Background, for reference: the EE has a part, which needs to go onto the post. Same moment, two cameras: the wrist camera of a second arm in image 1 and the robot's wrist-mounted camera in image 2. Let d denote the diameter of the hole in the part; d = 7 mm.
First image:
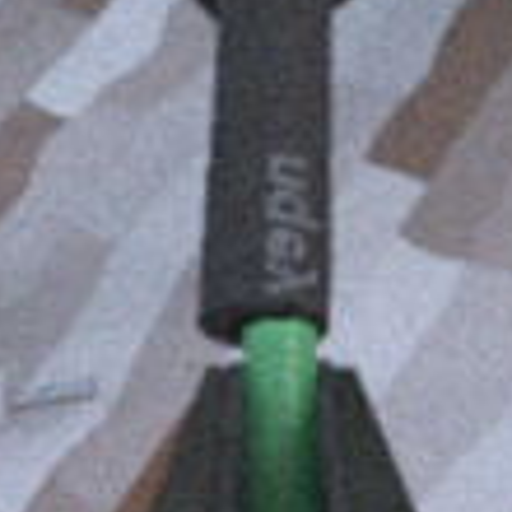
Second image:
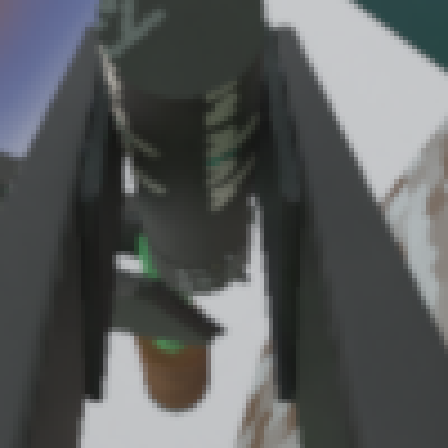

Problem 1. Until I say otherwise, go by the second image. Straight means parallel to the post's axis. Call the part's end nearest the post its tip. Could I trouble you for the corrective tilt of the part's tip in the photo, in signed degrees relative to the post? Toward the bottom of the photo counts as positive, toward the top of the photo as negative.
+2°
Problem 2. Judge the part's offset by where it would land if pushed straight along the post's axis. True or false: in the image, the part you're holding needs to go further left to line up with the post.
True
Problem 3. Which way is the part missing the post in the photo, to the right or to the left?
It's missing it to the right.
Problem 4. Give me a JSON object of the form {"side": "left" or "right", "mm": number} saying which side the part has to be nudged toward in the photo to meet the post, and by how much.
{"side": "left", "mm": 4.3}
